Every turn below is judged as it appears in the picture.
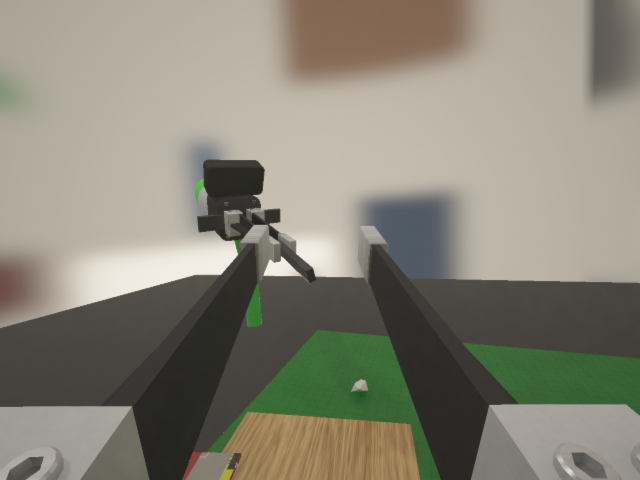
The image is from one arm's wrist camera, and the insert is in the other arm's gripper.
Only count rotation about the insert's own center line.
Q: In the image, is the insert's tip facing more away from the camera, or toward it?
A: Toward
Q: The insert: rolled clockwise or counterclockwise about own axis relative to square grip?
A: Counterclockwise
